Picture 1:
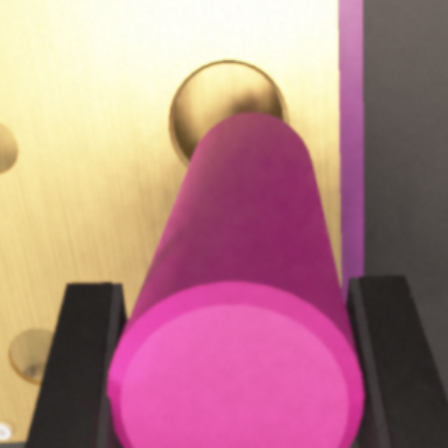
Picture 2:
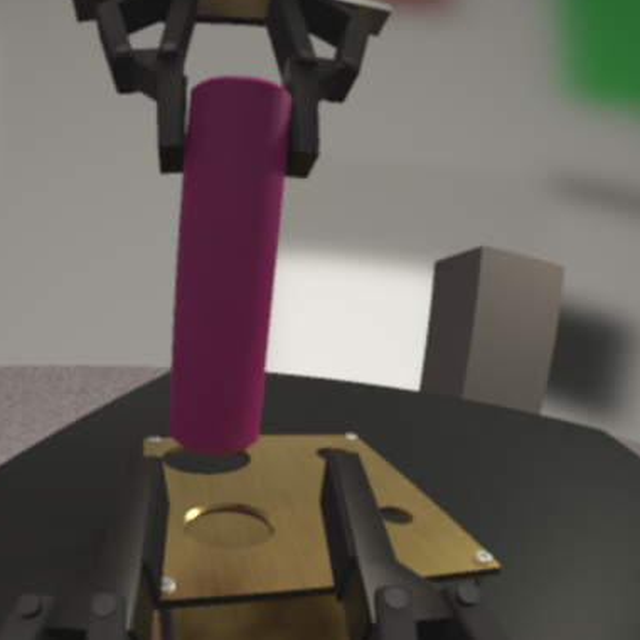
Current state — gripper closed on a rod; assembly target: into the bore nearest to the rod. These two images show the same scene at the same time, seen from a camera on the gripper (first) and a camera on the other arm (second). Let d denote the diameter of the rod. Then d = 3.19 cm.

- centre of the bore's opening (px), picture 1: [228, 124]
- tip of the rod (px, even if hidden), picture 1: [251, 176]
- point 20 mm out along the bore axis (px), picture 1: [228, 140]
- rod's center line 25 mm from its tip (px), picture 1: [249, 201]
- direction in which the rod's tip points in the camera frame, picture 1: [0.05, -0.49, 0.87]
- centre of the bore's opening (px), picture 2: [229, 523]
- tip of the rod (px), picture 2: [213, 438]
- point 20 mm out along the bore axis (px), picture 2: [230, 474]
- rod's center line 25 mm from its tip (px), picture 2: [218, 370]
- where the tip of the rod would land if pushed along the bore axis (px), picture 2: [212, 516]
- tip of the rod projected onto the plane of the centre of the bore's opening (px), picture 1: [249, 147]
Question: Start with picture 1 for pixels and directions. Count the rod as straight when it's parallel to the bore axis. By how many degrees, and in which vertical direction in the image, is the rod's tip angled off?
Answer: 2.0° down
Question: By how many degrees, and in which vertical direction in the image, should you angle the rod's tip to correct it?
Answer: 2.0° up
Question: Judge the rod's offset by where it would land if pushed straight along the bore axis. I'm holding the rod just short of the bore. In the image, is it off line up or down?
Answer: down
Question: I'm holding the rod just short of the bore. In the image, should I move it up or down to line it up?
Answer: up
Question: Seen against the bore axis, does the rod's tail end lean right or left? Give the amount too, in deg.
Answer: 2.3 degrees left
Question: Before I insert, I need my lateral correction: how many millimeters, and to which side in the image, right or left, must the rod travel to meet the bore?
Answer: 6.1 mm, left
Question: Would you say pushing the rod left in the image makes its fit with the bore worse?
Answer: No
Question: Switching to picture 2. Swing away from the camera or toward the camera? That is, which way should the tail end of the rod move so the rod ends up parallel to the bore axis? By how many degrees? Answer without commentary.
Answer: 1.8 degrees away
